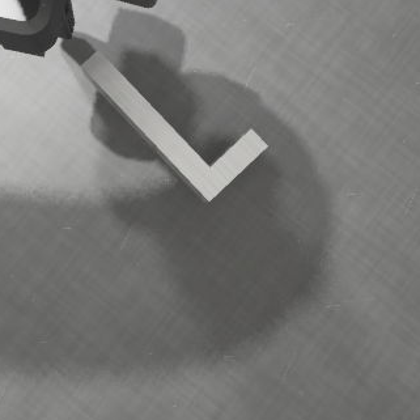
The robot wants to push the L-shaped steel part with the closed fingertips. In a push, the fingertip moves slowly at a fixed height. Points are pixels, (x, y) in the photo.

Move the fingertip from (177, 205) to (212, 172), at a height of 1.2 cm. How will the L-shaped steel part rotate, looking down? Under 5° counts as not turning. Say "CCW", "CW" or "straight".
CCW
